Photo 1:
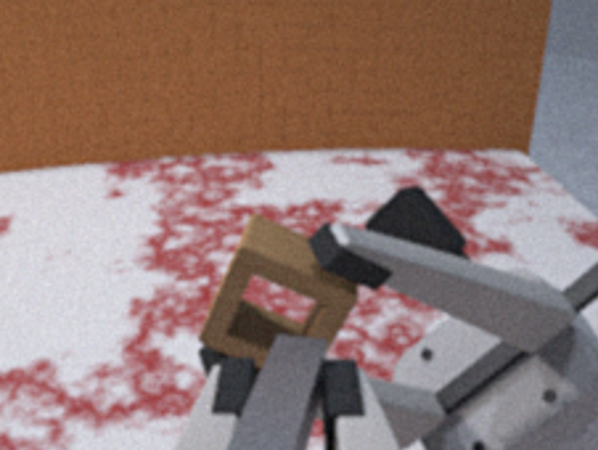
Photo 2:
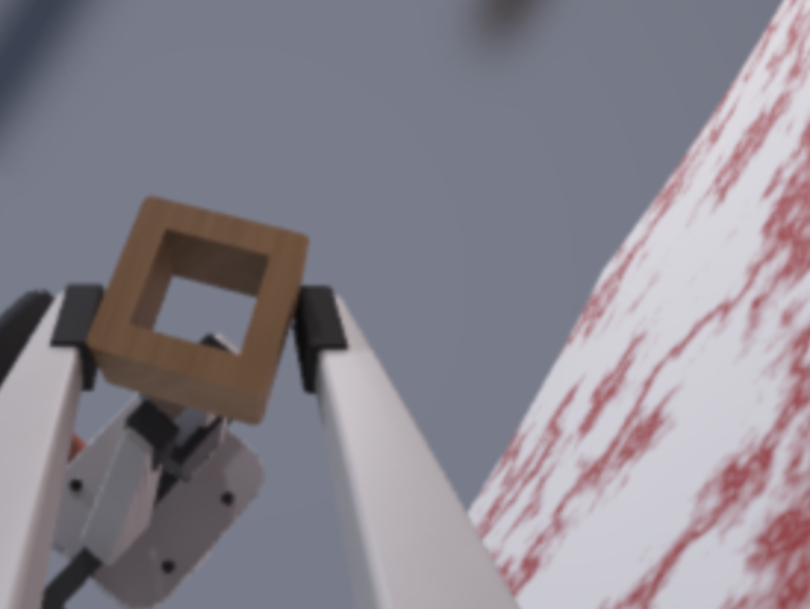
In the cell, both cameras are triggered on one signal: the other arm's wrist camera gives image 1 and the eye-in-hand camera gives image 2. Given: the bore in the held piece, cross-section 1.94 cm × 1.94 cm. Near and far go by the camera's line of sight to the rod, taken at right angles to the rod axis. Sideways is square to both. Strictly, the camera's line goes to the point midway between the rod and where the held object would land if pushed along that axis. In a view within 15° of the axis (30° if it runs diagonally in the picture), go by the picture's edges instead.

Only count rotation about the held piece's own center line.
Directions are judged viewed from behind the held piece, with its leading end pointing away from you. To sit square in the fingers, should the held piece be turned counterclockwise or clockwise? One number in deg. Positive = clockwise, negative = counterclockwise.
-17
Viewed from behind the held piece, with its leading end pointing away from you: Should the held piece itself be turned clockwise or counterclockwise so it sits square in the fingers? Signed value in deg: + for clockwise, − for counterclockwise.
-17
